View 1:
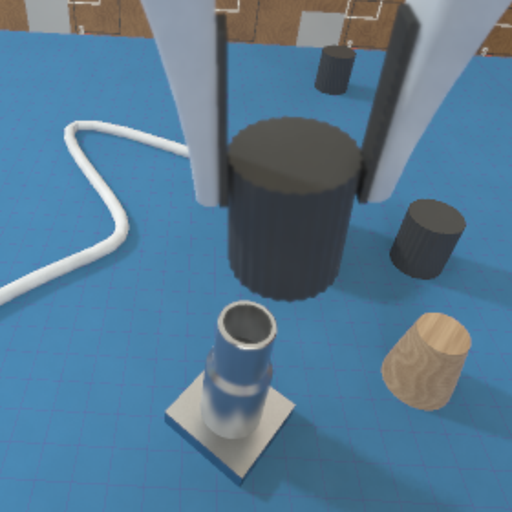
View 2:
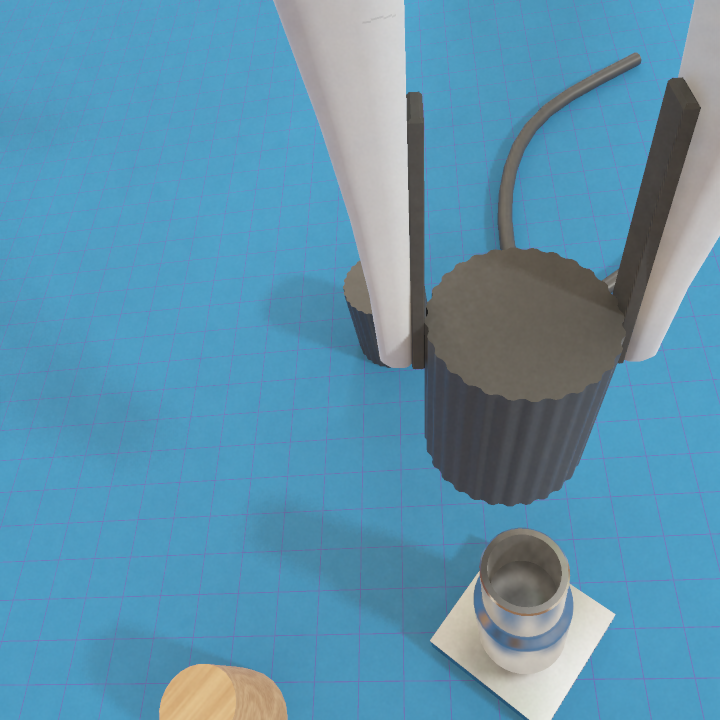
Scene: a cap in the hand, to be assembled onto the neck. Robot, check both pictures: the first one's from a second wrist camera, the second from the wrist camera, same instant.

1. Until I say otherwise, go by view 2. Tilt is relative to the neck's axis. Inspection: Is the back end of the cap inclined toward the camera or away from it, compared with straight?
The back end is inclined 3° away from the camera.
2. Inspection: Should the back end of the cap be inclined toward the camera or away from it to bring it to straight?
The back end should be inclined 3° toward the camera.
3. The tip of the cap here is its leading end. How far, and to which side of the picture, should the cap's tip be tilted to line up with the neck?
6° to the right
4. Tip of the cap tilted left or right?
Left
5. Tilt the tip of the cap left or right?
Right
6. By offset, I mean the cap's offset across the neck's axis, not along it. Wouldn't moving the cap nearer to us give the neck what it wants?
Yes
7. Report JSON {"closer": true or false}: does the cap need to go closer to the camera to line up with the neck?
{"closer": true}
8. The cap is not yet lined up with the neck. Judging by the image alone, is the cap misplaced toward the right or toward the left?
Toward the left
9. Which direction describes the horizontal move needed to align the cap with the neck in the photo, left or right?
Right
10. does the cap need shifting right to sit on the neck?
yes
